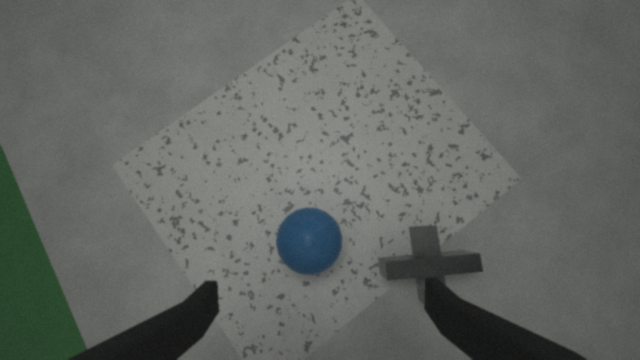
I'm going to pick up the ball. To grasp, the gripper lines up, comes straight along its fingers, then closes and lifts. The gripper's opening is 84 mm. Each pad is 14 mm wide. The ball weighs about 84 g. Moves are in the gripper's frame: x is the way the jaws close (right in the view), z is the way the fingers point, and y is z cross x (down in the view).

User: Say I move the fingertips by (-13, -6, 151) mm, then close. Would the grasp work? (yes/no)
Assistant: no
